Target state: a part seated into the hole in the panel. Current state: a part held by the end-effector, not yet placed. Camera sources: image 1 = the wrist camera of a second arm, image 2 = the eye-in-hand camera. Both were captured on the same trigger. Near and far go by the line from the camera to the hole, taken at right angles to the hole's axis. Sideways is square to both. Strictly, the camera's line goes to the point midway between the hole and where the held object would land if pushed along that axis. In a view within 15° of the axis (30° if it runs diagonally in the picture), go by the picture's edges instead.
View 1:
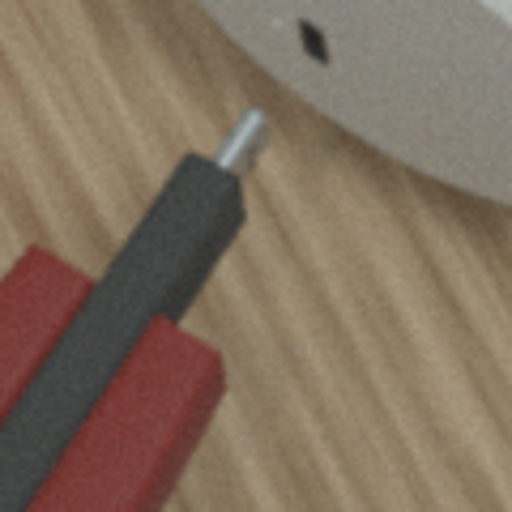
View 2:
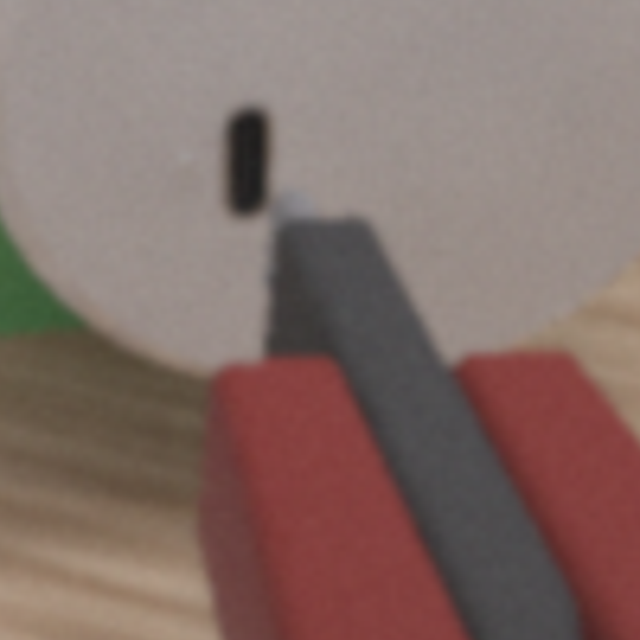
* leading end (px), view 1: (258, 124)
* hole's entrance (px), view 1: (314, 42)
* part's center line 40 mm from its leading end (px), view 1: (23, 477)
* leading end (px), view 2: (285, 240)
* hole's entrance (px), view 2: (247, 163)
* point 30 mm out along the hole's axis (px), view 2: (372, 418)
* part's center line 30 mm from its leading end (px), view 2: (424, 532)
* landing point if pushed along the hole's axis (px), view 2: (247, 163)
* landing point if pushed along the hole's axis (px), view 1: (314, 42)
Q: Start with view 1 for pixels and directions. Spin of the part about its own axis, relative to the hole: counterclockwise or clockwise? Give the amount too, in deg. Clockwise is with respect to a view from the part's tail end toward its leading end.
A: clockwise, 4 degrees
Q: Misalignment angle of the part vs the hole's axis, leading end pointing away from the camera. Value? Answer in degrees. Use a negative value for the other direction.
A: -1
